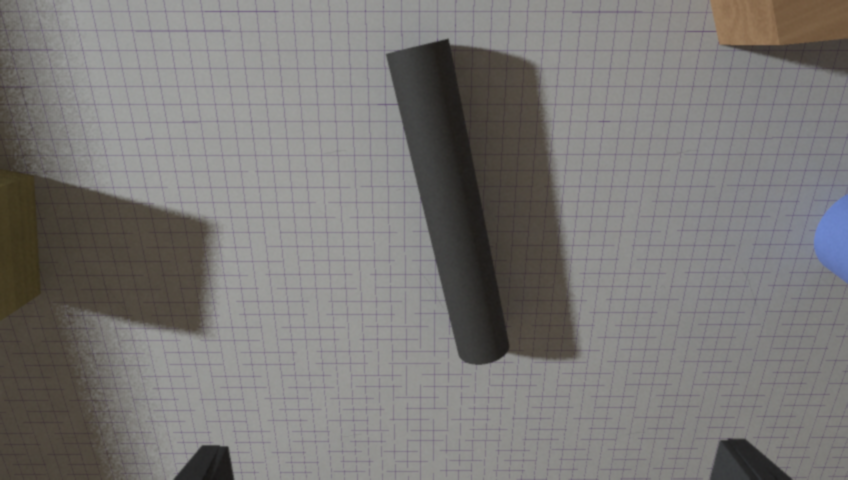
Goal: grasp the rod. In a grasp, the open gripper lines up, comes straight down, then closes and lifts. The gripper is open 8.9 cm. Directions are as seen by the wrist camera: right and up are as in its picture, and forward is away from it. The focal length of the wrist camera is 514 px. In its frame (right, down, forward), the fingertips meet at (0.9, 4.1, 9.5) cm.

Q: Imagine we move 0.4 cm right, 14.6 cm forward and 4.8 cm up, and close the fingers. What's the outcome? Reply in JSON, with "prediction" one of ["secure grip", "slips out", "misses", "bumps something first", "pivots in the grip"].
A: {"prediction": "slips out"}

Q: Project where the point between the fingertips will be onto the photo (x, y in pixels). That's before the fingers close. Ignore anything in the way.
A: (453, 224)
